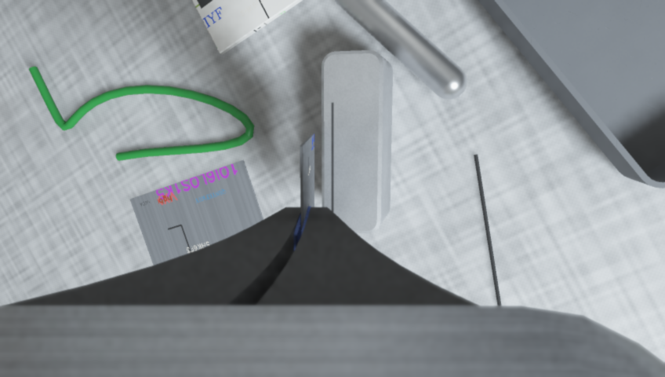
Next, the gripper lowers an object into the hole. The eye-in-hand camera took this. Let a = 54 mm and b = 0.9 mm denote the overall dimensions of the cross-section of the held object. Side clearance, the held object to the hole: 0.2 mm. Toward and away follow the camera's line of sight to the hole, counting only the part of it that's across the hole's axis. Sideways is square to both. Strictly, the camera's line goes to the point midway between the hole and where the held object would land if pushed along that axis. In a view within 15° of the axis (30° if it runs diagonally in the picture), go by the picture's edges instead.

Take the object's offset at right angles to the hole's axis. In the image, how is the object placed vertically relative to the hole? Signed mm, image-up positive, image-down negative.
-9.7 mm
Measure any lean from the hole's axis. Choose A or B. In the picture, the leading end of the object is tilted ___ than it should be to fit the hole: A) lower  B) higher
B
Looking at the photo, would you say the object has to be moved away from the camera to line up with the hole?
No
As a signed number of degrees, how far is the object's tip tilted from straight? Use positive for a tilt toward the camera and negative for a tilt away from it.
-13°
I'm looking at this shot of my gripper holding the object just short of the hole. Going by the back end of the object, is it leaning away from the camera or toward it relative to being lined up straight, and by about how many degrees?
Toward the camera, 13°
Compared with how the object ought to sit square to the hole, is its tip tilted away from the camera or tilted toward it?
Away from the camera
